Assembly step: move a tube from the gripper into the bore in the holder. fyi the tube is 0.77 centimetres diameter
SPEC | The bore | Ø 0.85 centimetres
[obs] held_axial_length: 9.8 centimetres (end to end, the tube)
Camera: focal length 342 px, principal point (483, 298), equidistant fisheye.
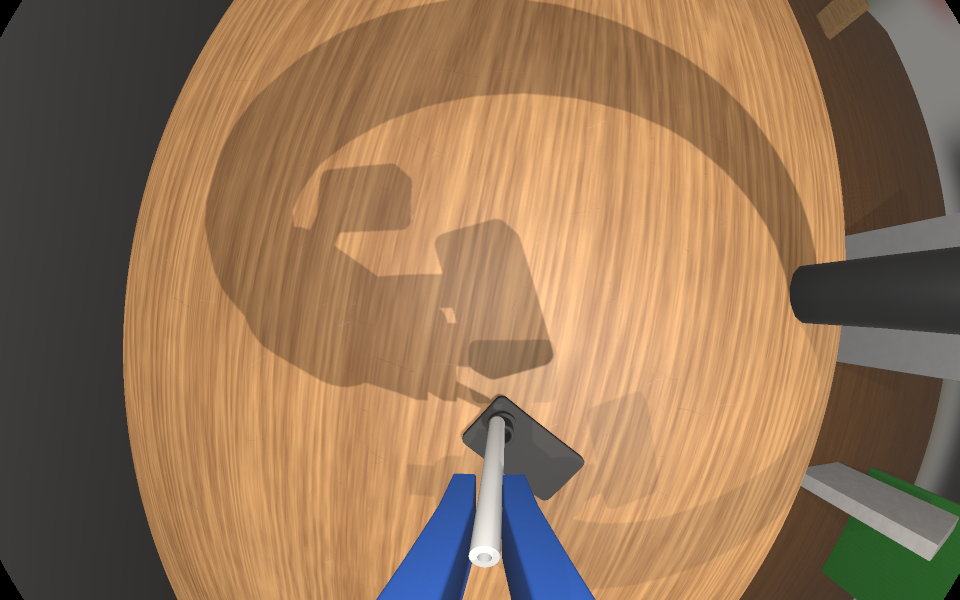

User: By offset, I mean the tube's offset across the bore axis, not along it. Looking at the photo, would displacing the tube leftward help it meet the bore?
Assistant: No
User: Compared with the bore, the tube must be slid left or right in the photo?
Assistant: Right
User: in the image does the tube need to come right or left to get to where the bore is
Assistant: right
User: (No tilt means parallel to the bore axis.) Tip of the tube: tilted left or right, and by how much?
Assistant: Right by 2.6°
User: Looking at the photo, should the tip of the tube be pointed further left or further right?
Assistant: It should be pointed further left.
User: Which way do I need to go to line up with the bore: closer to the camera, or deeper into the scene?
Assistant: Deeper into the scene.
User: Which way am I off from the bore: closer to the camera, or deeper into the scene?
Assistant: Closer to the camera.
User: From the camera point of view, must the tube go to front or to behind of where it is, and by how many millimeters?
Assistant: To behind, 8 mm
